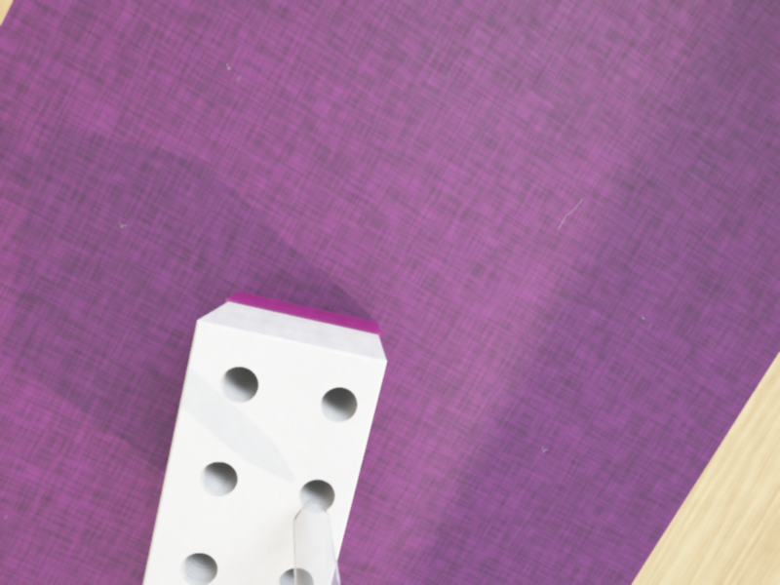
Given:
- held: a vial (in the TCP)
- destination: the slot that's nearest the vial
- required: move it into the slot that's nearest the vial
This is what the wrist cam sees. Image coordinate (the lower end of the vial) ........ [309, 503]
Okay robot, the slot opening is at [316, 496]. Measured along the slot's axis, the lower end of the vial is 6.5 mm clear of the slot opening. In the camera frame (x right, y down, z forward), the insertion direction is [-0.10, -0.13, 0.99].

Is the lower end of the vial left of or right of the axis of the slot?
left
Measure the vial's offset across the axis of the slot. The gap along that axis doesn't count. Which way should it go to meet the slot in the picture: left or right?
Right
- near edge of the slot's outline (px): [318, 479]
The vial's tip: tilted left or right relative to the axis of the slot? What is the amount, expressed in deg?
left, 7 degrees
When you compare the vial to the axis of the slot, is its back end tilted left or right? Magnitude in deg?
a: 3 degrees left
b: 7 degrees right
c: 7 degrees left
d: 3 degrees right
b
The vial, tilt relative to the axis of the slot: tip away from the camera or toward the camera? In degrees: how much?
0 degrees
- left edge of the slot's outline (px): [298, 495]
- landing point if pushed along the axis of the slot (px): [311, 494]
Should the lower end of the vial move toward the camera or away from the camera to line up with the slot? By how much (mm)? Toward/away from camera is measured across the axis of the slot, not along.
away, 1 mm
